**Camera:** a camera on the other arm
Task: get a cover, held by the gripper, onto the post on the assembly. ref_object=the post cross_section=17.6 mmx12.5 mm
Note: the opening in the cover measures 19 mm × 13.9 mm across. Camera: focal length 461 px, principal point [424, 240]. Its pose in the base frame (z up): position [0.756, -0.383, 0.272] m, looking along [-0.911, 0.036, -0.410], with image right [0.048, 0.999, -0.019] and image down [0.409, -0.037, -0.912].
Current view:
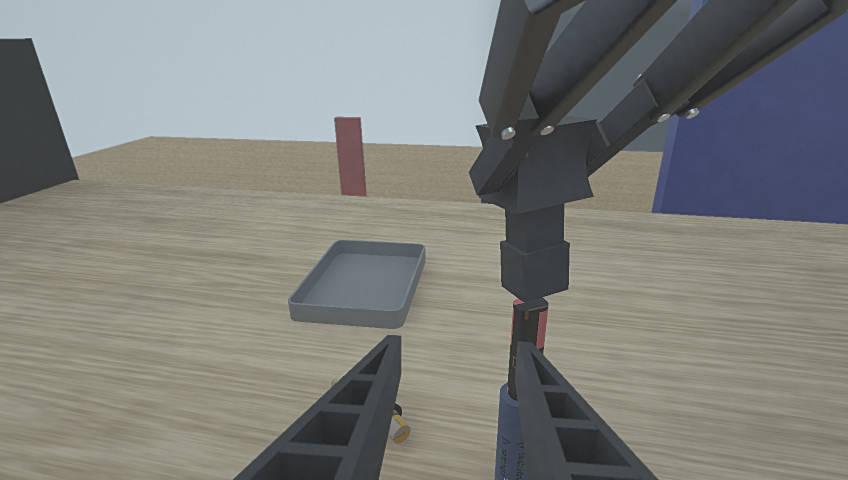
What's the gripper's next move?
Tilt the cover's top 5 deg right and 2 deg to the near side, pivoting on its leading end. Turn it 3 deg clockwise, as seen from its top. Shift the cover 1.0 mm left and 1.5 mm to the far side. Then guide it straight on.
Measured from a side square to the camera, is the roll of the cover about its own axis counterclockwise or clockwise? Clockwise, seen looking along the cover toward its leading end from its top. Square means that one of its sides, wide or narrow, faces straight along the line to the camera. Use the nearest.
Counterclockwise
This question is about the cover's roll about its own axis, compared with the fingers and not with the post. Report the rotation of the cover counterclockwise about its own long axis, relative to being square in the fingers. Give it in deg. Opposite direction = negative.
0
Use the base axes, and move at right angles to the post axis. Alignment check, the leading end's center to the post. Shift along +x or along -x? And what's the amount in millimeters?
1.8 mm -x
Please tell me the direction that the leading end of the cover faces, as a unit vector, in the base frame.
[0.06, 0.06, -1.00]
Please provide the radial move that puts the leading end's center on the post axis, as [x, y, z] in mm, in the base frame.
[-1.8, -0.5, 0.0]
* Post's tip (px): [530, 303]
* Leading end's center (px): [534, 287]
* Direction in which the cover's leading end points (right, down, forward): [0.09, 0.93, 0.35]
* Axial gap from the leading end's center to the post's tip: 10.2 mm
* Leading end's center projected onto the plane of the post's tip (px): [532, 304]
